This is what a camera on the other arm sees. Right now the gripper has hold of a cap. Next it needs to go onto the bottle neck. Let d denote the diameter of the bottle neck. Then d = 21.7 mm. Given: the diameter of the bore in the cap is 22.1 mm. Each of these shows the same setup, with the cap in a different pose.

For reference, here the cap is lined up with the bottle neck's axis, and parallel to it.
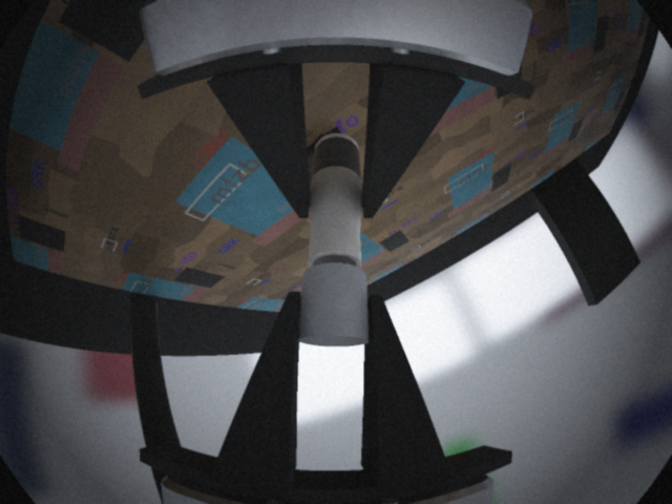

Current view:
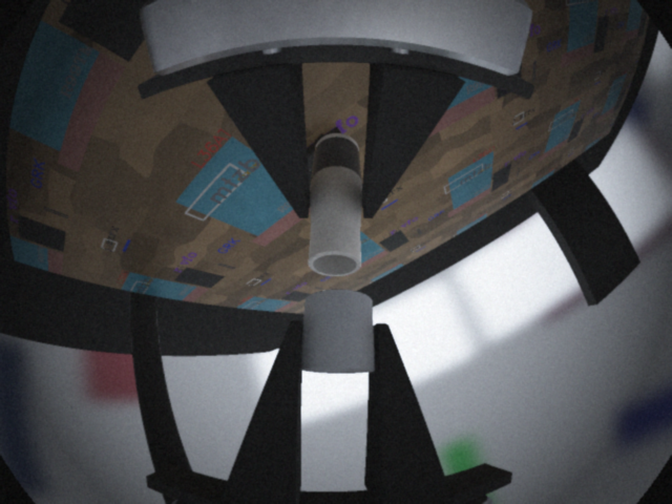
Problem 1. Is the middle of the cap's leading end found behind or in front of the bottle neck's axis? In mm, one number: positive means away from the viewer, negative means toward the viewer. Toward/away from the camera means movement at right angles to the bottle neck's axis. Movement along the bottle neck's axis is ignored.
-0.6

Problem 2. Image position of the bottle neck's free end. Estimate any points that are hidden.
(334, 265)

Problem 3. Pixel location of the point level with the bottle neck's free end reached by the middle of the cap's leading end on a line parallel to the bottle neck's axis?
(338, 264)

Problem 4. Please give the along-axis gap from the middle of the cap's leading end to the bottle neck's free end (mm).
15.9 mm

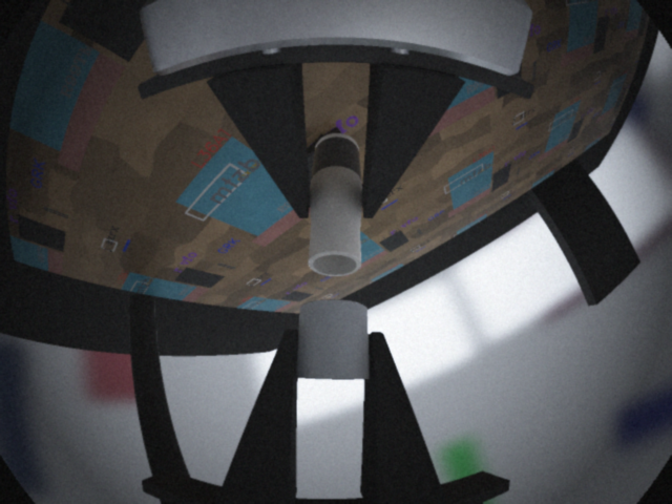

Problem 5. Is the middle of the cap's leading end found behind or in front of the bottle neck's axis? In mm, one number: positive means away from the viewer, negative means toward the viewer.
0.1

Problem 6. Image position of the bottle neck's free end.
(334, 265)

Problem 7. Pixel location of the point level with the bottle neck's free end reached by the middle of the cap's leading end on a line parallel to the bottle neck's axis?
(334, 265)

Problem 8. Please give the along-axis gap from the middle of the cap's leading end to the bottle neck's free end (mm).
18.8 mm

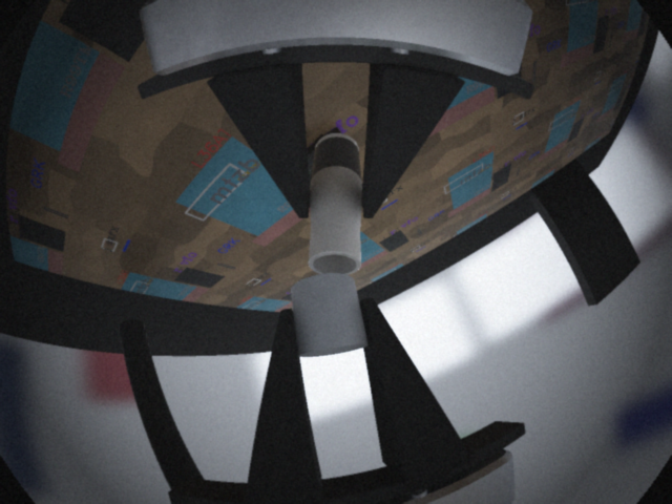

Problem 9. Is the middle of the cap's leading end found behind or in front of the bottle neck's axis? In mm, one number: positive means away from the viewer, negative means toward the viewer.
1.1

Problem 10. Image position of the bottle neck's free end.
(334, 265)

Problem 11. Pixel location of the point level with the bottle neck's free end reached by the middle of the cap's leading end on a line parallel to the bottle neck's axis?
(323, 266)

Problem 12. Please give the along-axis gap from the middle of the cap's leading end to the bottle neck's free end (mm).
8.9 mm

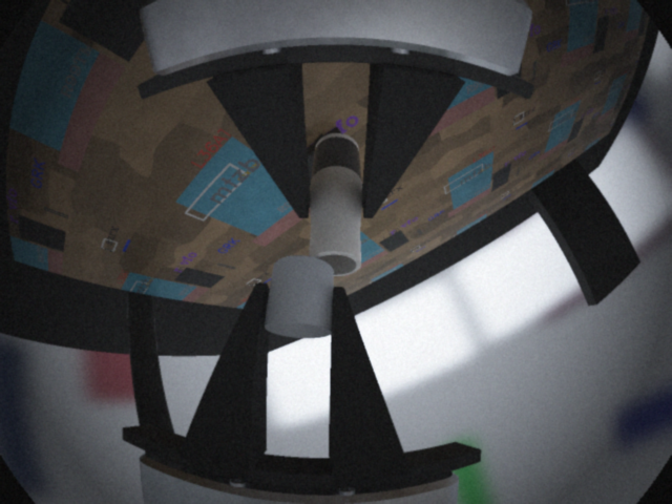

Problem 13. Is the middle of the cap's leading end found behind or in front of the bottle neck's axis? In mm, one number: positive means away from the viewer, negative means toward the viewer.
3.8

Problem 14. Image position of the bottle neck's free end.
(334, 265)

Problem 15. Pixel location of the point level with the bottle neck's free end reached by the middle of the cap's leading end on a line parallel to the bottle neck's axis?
(303, 268)

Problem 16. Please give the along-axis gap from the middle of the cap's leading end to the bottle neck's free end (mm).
1.2 mm

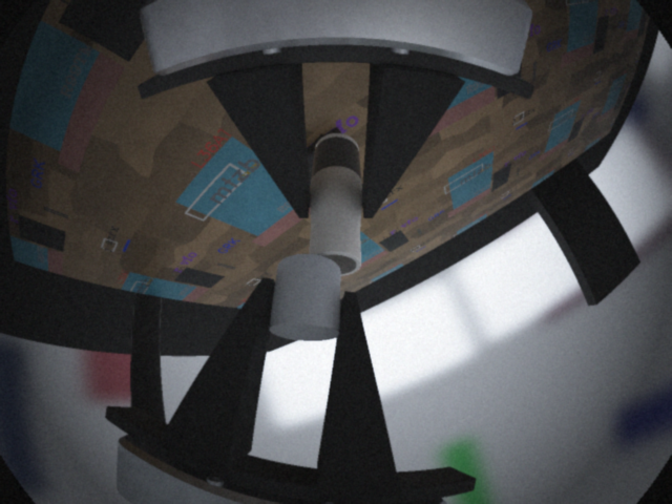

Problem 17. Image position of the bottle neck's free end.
(334, 265)

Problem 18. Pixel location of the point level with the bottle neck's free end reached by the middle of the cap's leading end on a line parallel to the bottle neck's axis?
(309, 264)

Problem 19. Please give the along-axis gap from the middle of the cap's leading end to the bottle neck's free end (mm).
2.7 mm

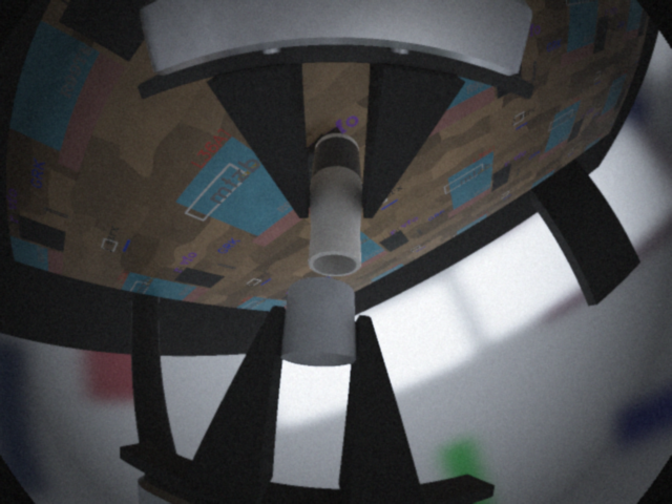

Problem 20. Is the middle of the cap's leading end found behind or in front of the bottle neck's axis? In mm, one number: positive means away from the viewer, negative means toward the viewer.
-0.6

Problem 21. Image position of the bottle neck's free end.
(334, 265)

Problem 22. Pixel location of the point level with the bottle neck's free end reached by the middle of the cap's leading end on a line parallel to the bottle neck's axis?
(322, 264)

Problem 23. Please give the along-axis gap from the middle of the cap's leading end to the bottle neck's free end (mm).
12.6 mm

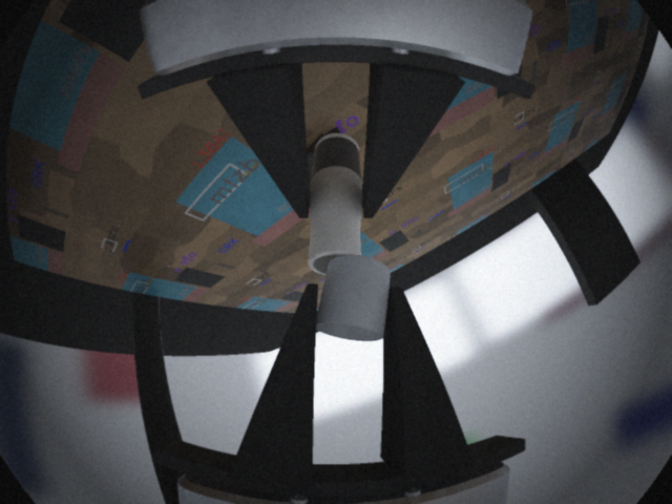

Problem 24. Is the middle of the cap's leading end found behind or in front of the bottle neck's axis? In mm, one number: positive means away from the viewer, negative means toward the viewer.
0.6

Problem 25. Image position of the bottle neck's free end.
(334, 265)

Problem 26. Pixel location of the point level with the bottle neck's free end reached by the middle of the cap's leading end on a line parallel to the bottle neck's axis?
(358, 266)

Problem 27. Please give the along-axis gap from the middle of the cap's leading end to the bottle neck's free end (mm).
2.3 mm
